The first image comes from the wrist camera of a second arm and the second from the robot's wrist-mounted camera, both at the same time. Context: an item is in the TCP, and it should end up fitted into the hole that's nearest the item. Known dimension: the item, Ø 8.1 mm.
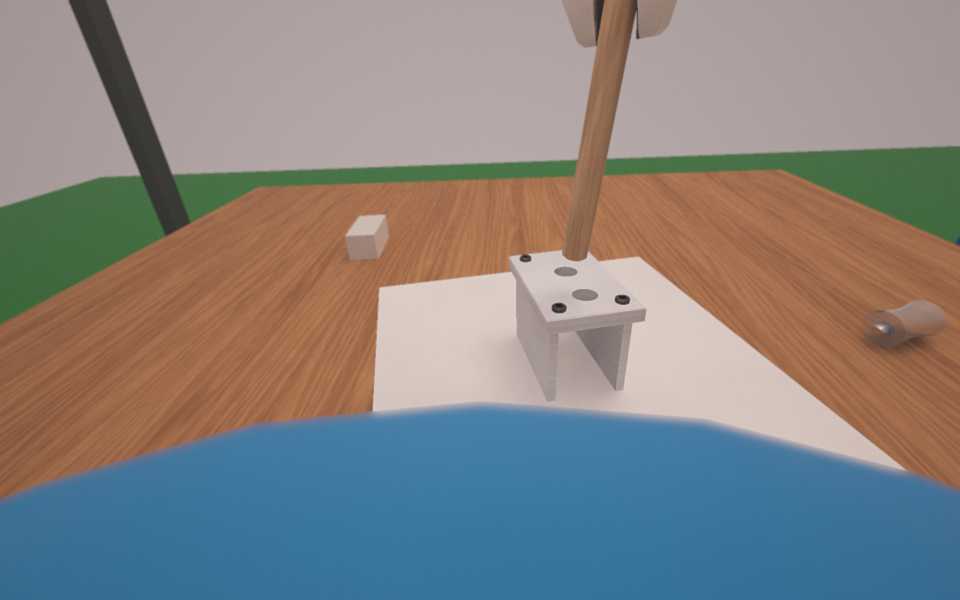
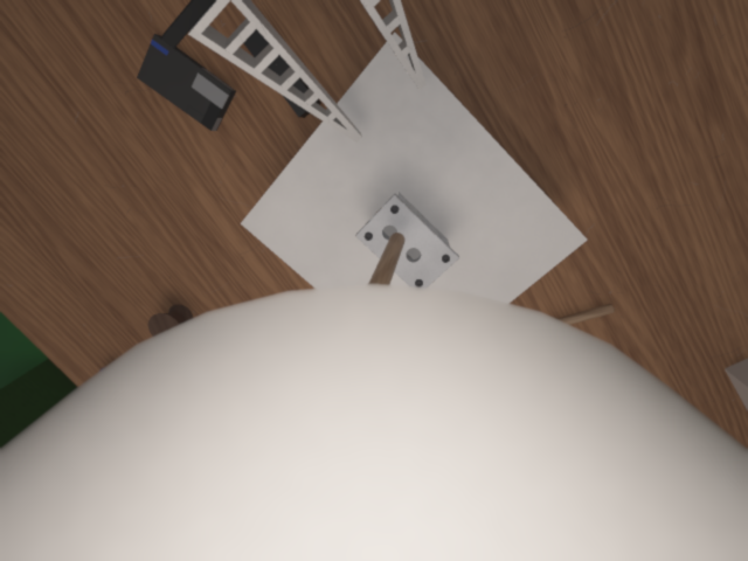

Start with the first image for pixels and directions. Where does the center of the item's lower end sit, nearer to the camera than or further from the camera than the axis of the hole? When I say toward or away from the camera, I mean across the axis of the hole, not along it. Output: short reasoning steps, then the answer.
The first image: tip at [574, 257], hole at [584, 294]
The second image: tip at [397, 239], hole at [389, 232]
Let g be the gap along the axis, d the offset away from the first image's camera, and s the offset to the right in the first image
s ≈ -4.3 mm
In the first image it looks 11.8 mm out along the axis: 0.88 g + 0.47 d + 0.01 s = 11.8
In the second image it looks 2.5 mm out along the axis: 0.26 g + 0.78 d + 0.57 s = 2.5
Solving: g = 12.2 mm, d = 2.3 mm
So: further
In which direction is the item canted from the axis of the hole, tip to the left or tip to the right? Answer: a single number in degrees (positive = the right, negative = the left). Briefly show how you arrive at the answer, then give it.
Tip at [574, 257]
50 mm back along its center line: [605, 86]
If it were straight, that would be at [584, 85]
The difference has a component of 21.4 px to the right
At about 3.84 px/mm, that's 21.4 / 3.84 = 5.6 mm
Its rear end leans asin(5.6 / 50) = 6° that way, so its tip points to the left
So: -6
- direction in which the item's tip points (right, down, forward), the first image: [-0.07, 0.87, 0.49]
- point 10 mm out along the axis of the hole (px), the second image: [388, 237]
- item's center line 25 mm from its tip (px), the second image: [390, 256]
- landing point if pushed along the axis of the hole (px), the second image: [398, 233]
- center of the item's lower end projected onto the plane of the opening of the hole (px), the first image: [572, 290]
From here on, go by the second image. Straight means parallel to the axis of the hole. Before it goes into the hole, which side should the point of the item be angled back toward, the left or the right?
It should be angled back toward the left.
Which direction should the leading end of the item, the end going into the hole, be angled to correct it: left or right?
left
